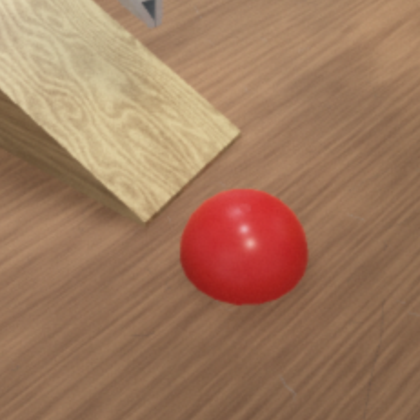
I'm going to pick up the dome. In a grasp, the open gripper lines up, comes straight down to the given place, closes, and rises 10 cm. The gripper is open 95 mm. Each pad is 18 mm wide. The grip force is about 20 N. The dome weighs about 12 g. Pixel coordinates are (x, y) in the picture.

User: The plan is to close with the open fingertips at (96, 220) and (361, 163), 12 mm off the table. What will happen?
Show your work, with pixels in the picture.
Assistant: Way in: clear.
The fingers overlap it by 8 mm from their tips.
They meet a corner or a slope.
That's too steep for friction to hold.
Answer: It slips out of the fingers as they lift.
